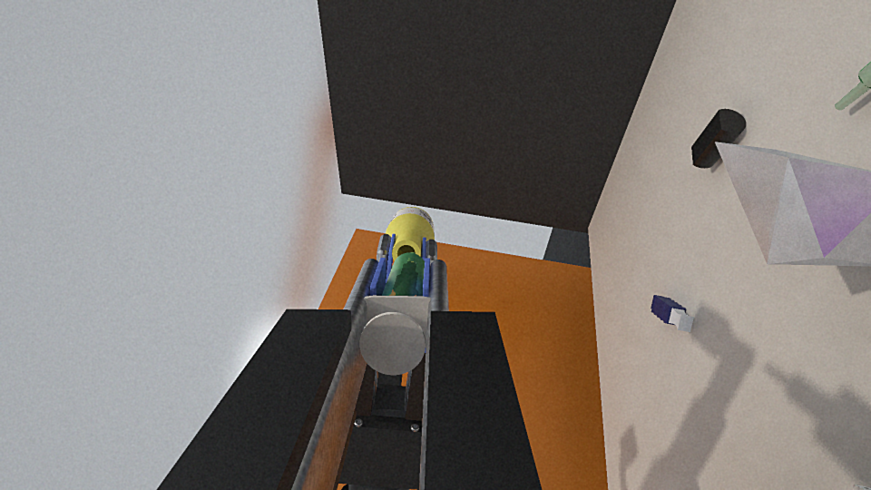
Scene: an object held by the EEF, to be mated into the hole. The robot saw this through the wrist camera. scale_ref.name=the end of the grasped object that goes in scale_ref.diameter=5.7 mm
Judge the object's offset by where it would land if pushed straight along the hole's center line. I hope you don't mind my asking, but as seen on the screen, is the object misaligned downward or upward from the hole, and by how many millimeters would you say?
Upward, 1 mm
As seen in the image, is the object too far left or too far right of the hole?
Too far right
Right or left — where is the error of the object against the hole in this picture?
Right
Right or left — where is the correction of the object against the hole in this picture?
Left
